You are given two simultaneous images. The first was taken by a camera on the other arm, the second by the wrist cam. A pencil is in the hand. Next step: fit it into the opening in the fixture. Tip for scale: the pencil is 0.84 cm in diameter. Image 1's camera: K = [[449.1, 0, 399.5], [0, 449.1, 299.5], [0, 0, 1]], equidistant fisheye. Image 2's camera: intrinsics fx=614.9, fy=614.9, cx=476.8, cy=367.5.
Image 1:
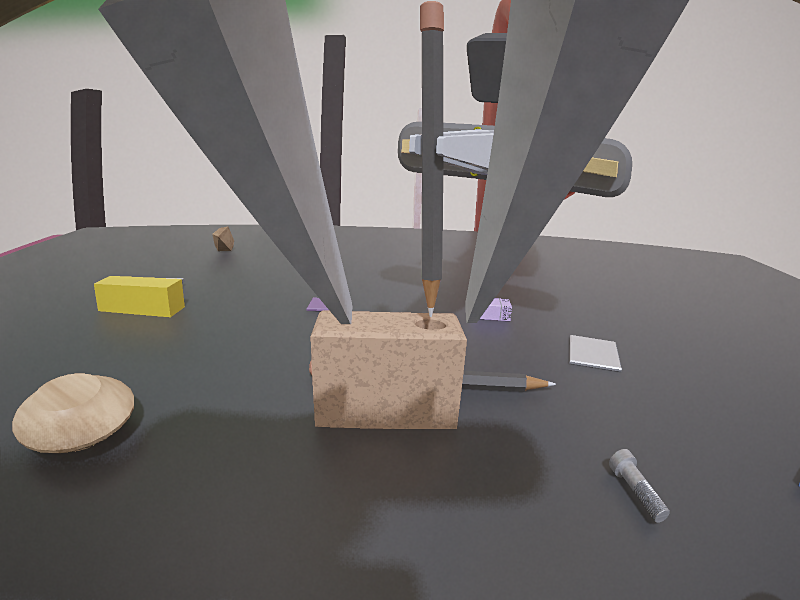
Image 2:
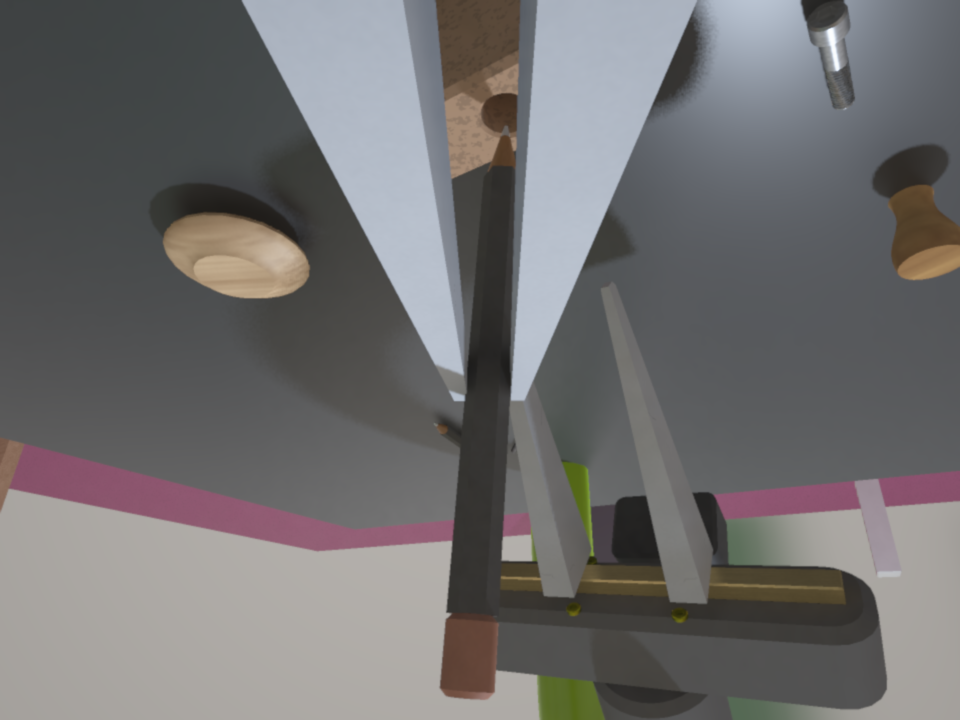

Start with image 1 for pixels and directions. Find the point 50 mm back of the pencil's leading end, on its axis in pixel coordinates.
(432, 182)
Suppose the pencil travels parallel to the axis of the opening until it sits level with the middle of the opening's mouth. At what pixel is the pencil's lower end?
(430, 323)
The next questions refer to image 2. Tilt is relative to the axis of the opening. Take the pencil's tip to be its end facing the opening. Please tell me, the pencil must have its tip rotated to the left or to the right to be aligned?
To the left.
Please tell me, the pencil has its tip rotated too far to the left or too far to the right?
Too far to the right.
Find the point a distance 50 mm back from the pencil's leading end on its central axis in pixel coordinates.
(493, 316)
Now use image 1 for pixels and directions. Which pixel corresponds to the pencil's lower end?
(430, 316)
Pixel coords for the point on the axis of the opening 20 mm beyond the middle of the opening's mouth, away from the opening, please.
(434, 272)
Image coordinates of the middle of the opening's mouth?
(430, 323)
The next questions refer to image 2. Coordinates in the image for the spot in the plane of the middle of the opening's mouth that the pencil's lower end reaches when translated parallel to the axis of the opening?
(506, 118)
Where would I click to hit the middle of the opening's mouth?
(506, 116)
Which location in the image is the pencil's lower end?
(506, 127)
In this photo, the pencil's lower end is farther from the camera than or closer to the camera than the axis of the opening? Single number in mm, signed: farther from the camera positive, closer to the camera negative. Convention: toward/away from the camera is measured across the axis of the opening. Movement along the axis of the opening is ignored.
0.5
